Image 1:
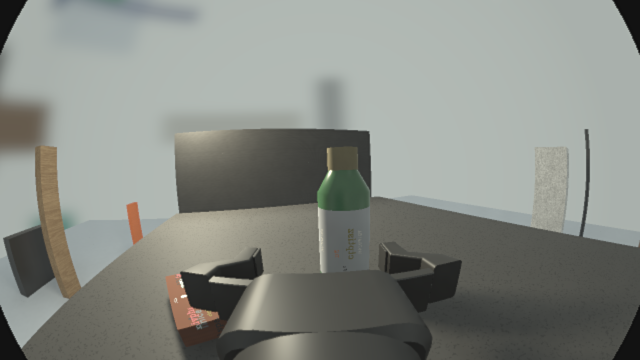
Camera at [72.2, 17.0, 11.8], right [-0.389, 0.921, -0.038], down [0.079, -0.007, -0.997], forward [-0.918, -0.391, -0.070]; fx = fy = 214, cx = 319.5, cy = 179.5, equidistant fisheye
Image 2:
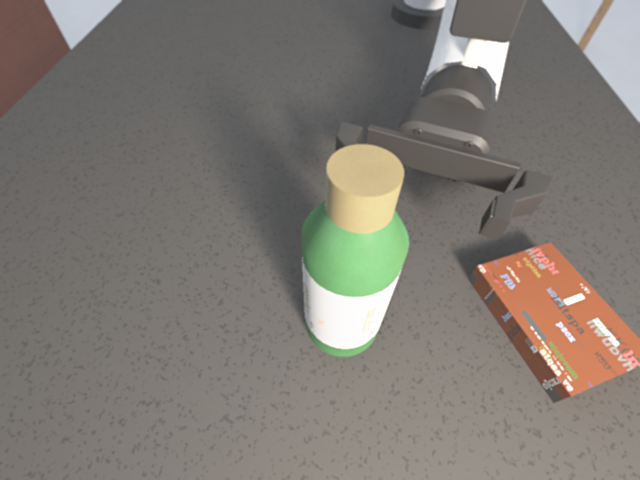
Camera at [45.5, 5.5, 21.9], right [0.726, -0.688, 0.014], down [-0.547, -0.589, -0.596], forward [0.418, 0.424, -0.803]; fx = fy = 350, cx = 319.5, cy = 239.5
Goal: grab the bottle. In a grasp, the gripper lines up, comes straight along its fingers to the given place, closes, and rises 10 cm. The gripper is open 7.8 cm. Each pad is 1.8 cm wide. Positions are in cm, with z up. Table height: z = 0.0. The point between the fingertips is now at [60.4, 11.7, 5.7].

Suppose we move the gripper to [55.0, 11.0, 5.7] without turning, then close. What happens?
A finger catches its edge, and pushes it aside.

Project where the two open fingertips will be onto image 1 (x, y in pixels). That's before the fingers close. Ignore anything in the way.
[292, 235] and [378, 231]

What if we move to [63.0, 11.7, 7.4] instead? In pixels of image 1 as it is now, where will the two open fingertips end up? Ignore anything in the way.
[231, 248] and [373, 245]

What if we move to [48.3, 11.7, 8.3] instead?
[326, 195] and [392, 192]

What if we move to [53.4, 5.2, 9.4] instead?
[251, 190] and [324, 188]

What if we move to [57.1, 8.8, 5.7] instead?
[259, 239] and [349, 236]
